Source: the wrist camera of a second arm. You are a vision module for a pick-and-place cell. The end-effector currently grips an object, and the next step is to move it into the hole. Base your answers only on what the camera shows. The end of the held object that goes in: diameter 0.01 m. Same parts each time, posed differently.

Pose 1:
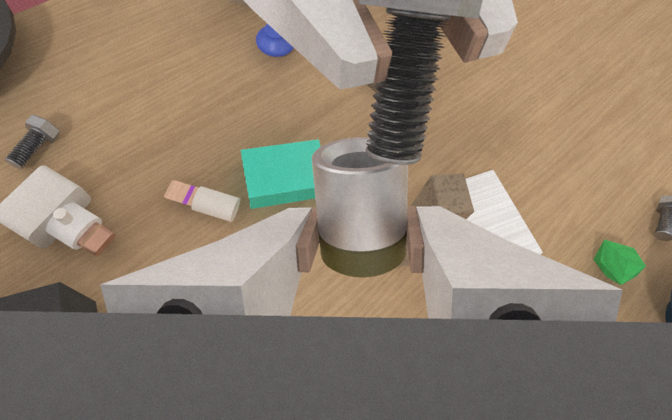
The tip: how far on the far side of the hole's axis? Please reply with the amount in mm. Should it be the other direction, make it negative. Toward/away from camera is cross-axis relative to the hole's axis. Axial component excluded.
-9
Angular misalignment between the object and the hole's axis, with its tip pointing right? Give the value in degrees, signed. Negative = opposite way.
-10
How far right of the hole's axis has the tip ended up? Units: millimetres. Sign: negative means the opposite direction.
6
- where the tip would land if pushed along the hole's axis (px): [392, 171]
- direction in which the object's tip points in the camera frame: [-0.11, 0.89, 0.44]

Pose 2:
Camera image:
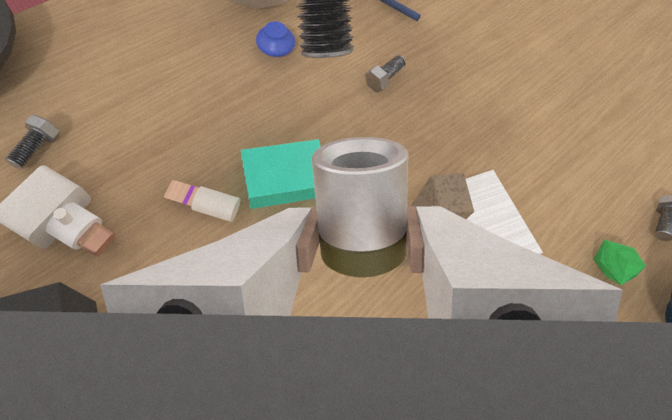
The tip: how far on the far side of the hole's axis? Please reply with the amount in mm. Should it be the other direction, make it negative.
3
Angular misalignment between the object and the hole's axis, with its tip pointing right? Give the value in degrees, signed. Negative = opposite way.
0
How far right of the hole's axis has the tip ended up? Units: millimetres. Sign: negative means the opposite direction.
-5
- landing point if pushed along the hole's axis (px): [333, 149]
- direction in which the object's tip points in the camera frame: [0.06, 0.87, 0.48]

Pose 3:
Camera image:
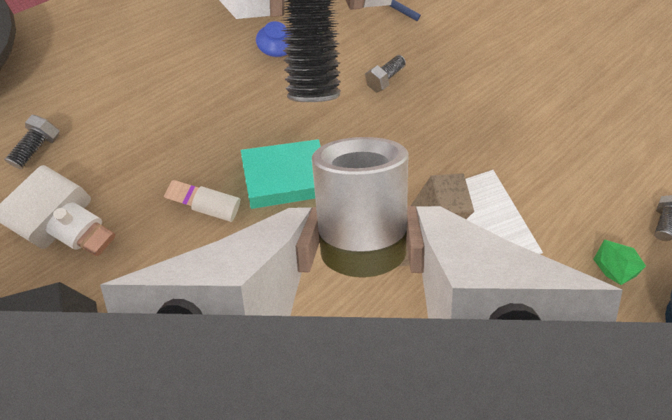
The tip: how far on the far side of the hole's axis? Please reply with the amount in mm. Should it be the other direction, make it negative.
-2
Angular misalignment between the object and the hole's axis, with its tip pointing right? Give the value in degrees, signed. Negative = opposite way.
-2
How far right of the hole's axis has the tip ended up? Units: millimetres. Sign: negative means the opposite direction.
-8
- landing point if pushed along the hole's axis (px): [319, 158]
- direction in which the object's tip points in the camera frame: [0.03, 0.90, 0.44]

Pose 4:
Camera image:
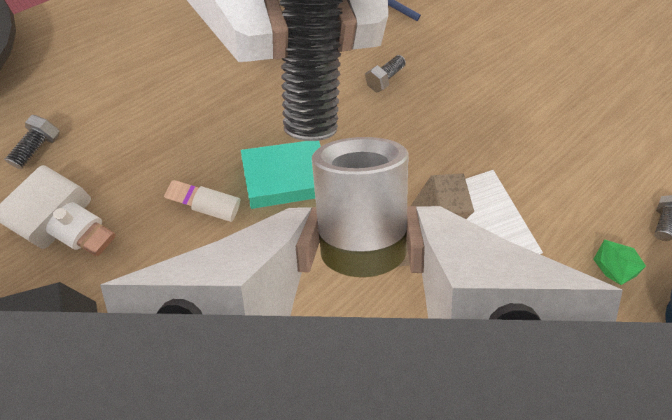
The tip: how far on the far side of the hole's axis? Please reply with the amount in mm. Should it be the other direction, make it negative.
-4
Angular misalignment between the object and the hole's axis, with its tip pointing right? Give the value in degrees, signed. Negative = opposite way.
-6
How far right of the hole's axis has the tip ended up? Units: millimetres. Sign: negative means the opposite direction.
-9
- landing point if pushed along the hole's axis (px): [313, 164]
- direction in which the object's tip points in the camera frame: [-0.04, 0.82, 0.56]

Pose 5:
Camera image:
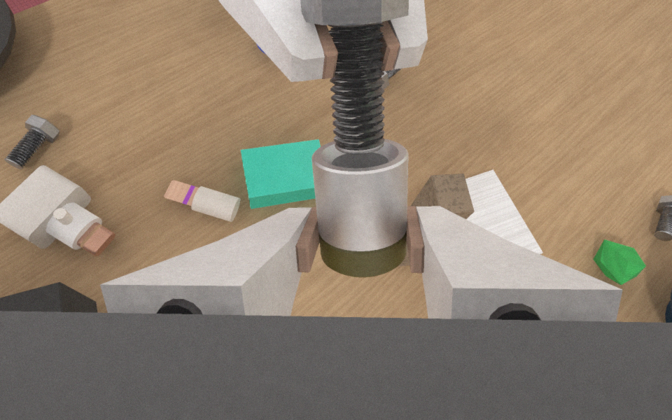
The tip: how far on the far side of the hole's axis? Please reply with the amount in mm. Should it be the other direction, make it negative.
0
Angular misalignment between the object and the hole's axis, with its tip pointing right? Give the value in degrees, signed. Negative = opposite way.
0
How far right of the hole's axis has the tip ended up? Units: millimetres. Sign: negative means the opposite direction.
0
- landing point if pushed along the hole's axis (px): [359, 152]
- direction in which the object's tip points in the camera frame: [0.06, 0.87, 0.48]

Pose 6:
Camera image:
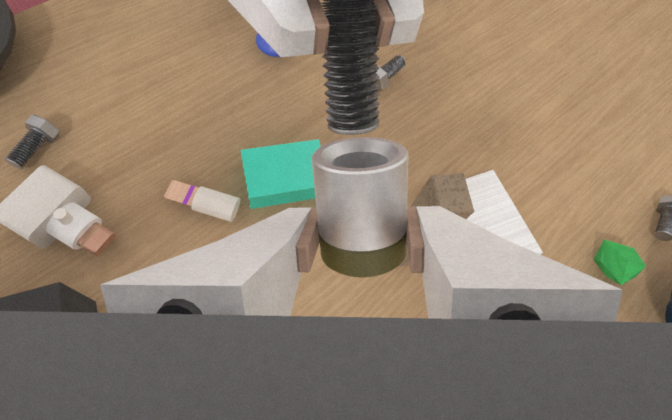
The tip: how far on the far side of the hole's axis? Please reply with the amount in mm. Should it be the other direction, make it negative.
-2
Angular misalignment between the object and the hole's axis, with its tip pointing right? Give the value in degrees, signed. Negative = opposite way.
0
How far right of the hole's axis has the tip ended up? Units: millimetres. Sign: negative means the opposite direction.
-1
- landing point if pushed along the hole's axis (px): [354, 156]
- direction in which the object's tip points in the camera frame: [0.05, 0.87, 0.49]

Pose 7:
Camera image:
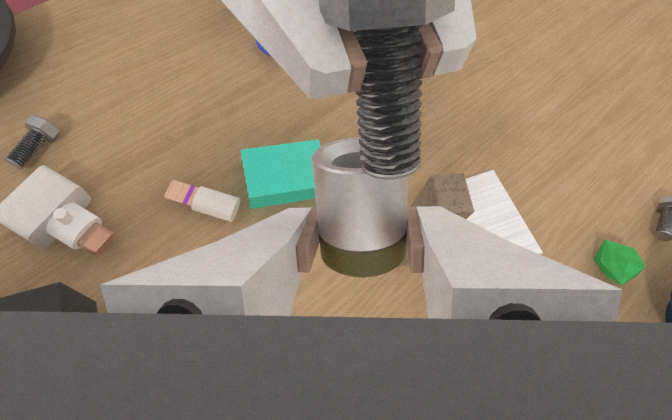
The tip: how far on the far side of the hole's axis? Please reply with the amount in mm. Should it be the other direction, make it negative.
-14
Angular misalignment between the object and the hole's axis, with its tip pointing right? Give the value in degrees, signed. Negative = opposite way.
2
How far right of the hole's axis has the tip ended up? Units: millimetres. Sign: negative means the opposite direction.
5
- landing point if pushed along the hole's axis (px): [390, 181]
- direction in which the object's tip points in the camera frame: [0.09, 0.83, 0.54]

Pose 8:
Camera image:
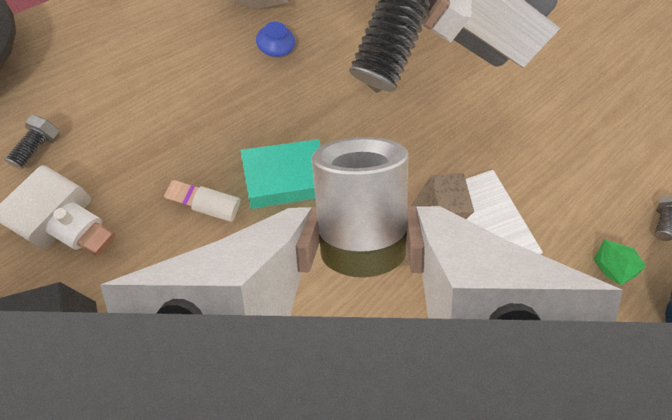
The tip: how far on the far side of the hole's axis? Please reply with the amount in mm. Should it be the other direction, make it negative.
4
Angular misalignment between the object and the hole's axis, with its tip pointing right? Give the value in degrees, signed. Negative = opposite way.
-25
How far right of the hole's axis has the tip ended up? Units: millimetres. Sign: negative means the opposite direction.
3
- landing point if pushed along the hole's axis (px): [373, 145]
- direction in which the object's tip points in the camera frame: [-0.39, 0.91, 0.10]
